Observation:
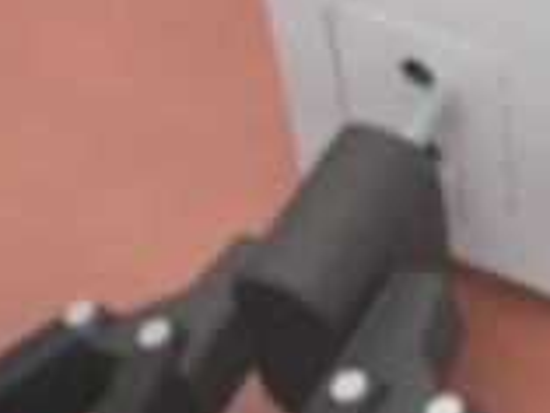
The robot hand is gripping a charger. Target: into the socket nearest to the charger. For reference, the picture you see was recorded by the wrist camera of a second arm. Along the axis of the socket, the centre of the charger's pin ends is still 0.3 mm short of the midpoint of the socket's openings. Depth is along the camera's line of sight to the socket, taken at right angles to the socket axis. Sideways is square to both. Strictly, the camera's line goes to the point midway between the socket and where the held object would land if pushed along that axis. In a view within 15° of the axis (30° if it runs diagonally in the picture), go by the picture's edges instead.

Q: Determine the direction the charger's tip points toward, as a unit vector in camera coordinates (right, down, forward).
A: [0.45, -0.65, 0.61]
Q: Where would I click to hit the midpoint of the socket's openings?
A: (421, 112)
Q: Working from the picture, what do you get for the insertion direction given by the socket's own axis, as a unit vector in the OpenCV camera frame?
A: [0.46, -0.65, 0.61]
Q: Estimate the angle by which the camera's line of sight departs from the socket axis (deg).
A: 56 degrees
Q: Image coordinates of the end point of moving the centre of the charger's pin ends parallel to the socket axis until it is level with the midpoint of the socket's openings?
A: (451, 126)
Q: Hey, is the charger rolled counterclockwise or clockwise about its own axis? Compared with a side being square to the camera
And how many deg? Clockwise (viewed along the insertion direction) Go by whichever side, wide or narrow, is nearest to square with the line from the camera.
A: counterclockwise, 26 degrees
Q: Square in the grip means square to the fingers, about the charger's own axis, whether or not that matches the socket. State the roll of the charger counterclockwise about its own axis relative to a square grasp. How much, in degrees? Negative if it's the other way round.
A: -13
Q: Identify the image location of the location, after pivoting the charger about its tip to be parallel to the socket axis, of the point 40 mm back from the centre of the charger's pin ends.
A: (325, 312)
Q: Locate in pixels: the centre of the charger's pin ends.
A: (450, 128)
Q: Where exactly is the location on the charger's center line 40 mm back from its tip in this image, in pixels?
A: (327, 314)
